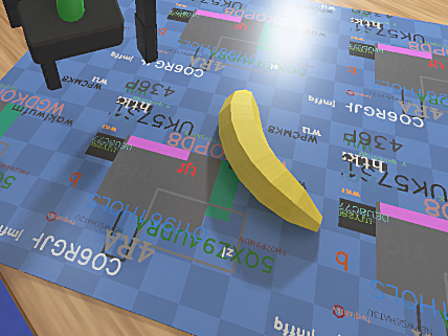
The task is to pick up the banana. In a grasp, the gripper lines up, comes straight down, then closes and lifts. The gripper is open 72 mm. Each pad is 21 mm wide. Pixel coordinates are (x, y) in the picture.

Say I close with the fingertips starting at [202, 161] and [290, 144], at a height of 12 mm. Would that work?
Yes.
